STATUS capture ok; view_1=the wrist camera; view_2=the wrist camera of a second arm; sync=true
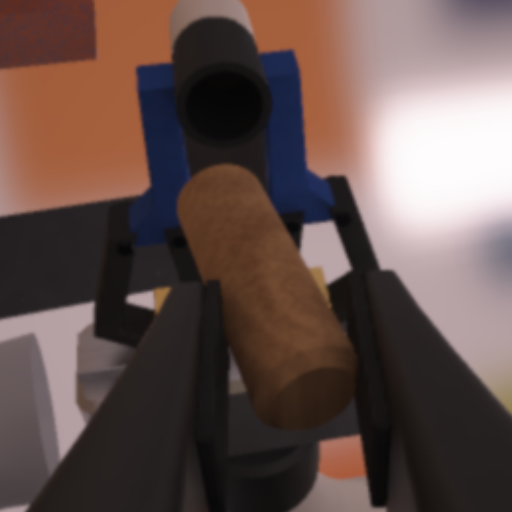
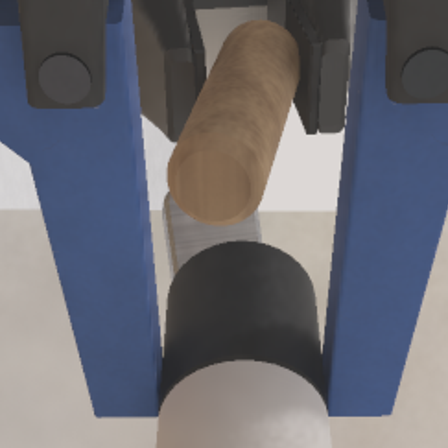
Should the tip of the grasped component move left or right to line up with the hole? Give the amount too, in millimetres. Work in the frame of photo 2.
4.4 mm right
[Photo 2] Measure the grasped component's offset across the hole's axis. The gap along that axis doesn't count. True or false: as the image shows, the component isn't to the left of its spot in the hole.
False
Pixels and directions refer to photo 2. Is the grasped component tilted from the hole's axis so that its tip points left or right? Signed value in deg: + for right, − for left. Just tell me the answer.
-10
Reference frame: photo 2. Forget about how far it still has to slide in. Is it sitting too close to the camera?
Yes
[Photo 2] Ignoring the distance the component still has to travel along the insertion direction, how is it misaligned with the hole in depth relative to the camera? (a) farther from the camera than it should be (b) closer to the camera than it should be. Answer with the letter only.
b
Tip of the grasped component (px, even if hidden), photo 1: (217, 196)
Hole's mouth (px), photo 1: (224, 107)
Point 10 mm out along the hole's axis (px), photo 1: (228, 130)
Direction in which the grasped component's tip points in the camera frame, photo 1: [-0.34, -0.58, 0.74]
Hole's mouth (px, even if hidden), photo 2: (241, 306)
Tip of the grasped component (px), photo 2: (213, 186)
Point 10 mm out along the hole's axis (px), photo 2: (240, 267)
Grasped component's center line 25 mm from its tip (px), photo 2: (239, 119)
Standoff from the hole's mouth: 30.2 mm
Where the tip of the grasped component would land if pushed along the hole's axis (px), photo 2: (210, 293)
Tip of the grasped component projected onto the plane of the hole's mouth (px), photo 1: (206, 118)
